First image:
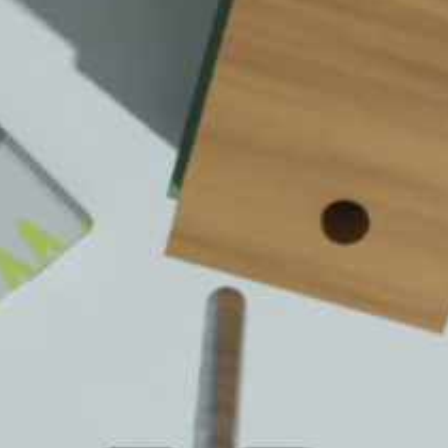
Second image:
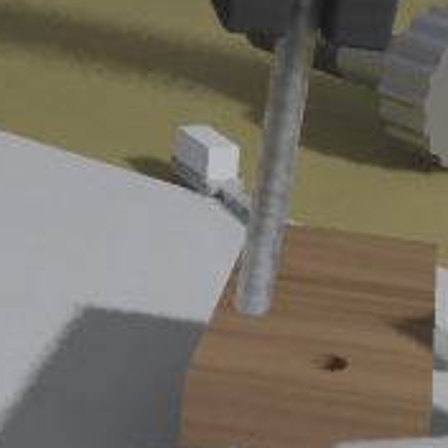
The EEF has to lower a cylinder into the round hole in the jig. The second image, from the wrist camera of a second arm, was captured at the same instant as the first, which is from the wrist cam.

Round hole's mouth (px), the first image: [344, 222]
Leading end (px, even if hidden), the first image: [227, 296]
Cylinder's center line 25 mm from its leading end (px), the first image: [217, 422]
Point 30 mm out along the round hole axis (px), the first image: [332, 353]
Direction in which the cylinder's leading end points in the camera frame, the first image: [0.00, -0.60, 0.80]
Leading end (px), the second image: [250, 317]
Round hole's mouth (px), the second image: [327, 362]
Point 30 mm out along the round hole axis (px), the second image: [352, 165]
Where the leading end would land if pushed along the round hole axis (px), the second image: [244, 377]
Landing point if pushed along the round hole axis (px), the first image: [234, 259]
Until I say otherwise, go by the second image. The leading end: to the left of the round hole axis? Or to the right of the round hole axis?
Left
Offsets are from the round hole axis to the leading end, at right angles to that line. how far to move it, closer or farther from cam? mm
farther, 8 mm
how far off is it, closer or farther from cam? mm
closer, 8 mm
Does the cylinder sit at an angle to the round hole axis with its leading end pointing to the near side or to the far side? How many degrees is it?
Far side, 1.5°
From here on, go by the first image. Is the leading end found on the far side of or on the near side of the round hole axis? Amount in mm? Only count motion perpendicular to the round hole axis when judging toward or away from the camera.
Far side, 7 mm
